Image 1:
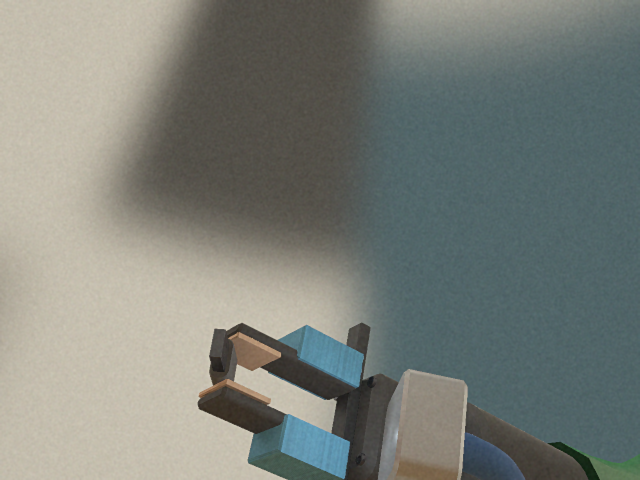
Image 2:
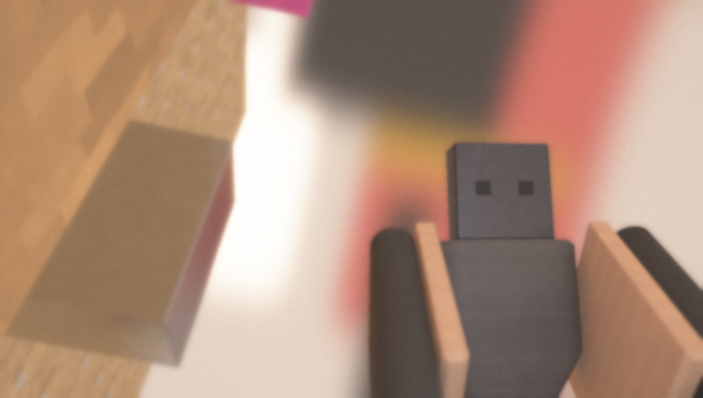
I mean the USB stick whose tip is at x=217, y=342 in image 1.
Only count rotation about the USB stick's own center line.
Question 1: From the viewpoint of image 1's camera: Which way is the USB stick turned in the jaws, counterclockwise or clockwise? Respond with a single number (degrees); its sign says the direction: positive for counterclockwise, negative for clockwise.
4
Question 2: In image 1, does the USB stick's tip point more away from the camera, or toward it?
Toward
